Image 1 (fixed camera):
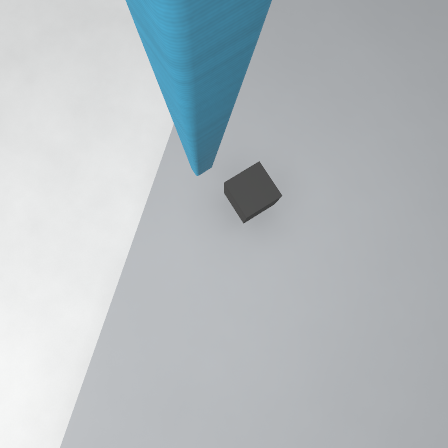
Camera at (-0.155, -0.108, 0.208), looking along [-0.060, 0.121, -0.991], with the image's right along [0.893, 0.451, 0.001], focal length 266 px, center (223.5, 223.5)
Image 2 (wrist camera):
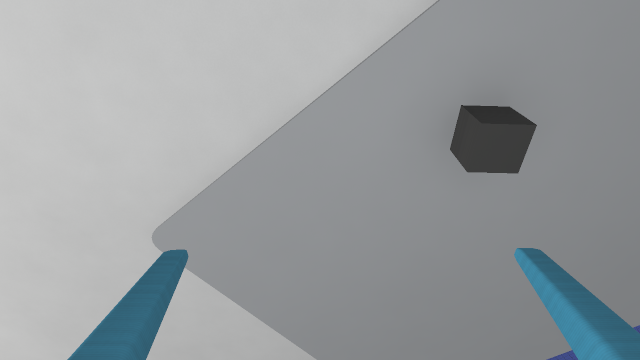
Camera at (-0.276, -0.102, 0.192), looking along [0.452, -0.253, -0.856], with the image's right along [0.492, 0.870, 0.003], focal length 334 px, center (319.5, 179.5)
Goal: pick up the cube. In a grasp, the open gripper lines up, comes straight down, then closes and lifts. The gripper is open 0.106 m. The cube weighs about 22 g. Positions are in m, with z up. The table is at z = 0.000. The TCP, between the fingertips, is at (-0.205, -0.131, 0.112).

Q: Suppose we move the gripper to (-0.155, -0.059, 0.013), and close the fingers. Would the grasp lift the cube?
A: Yes

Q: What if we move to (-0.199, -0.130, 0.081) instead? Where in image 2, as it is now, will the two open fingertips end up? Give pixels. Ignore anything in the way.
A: (223, 209) and (482, 208)

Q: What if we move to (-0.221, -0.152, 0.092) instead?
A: (133, 207) and (420, 205)
